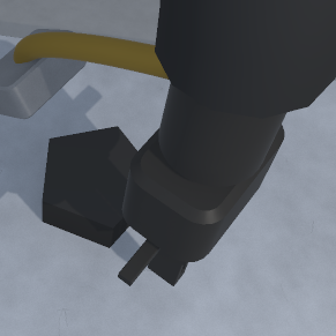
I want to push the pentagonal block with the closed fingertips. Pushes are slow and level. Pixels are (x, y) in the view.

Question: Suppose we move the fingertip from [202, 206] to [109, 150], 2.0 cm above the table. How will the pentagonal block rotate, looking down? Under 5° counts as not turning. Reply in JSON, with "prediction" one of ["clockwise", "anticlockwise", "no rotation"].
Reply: {"prediction": "anticlockwise"}
